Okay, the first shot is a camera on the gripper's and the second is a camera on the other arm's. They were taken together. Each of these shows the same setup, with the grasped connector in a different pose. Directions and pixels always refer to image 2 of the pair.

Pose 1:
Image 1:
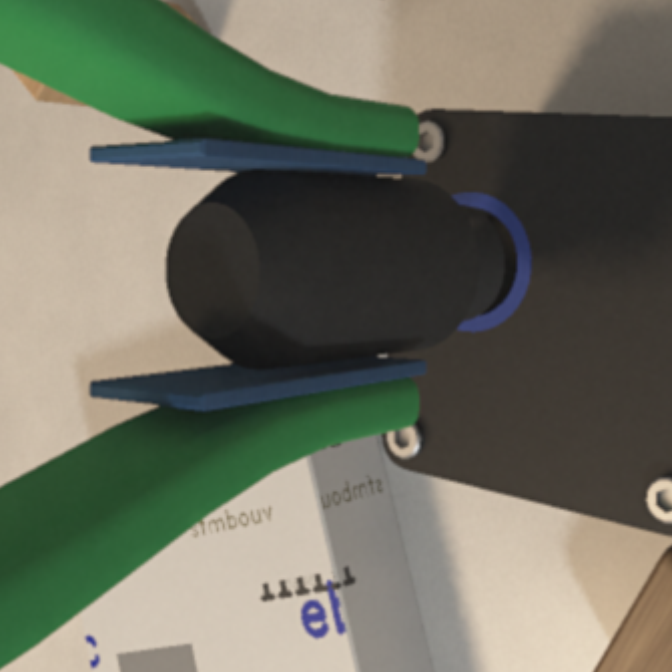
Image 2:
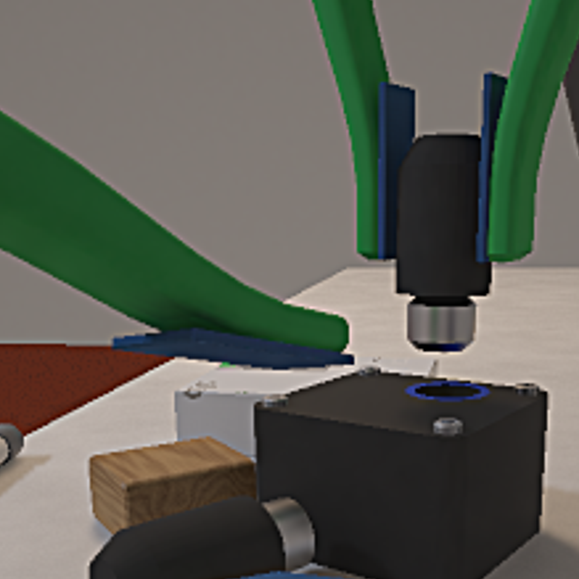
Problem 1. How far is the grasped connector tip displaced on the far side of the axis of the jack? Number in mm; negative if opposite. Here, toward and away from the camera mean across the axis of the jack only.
-6.1
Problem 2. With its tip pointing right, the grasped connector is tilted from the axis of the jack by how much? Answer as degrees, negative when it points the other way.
-1
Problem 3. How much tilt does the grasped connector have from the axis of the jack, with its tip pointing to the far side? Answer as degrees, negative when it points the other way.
-3

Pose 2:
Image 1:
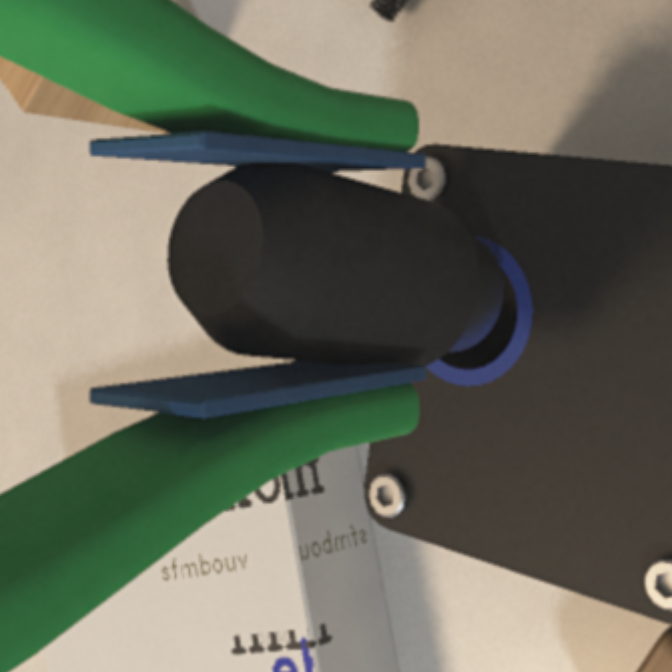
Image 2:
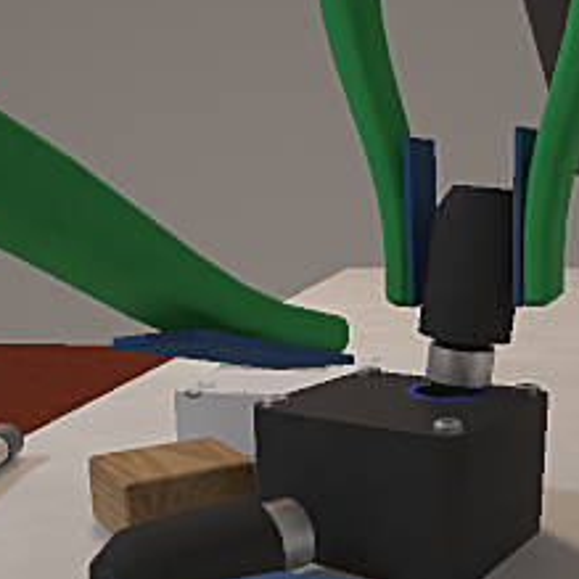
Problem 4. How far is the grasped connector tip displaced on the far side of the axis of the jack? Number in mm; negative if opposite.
-0.7
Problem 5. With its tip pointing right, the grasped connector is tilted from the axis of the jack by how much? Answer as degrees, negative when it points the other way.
-6
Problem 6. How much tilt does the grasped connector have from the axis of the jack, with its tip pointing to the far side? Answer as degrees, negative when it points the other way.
0

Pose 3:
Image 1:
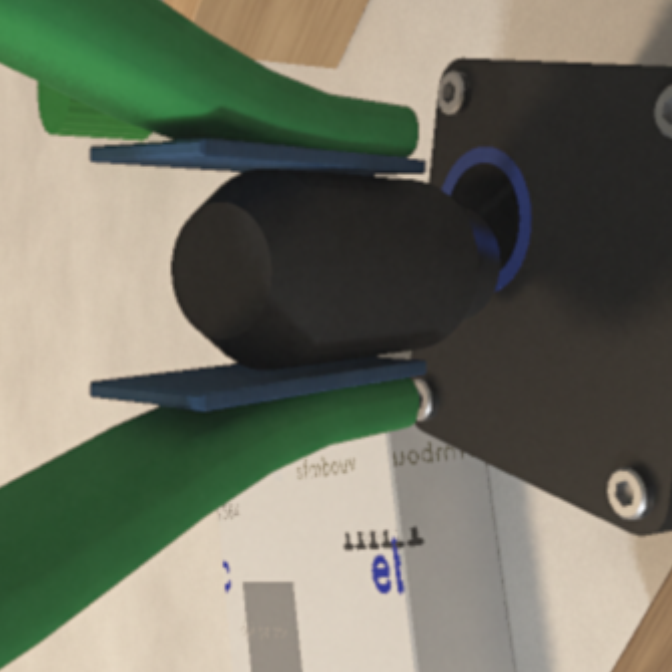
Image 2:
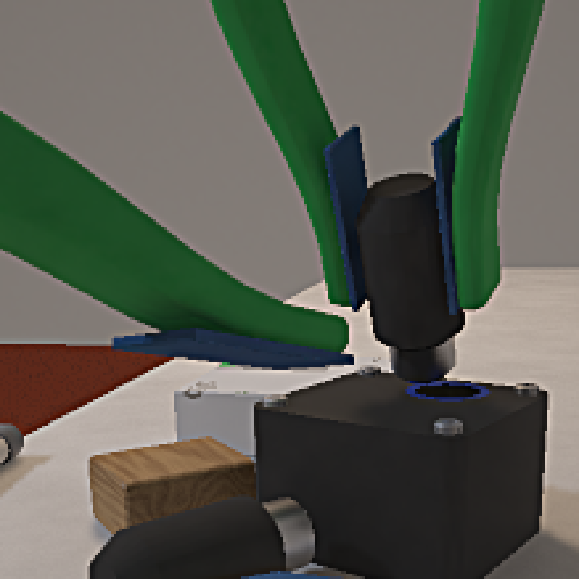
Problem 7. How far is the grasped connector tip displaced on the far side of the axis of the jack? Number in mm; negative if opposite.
2.0
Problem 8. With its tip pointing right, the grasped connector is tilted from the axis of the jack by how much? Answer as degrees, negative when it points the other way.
7
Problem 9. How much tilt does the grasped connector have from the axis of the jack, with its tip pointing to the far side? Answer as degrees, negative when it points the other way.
19
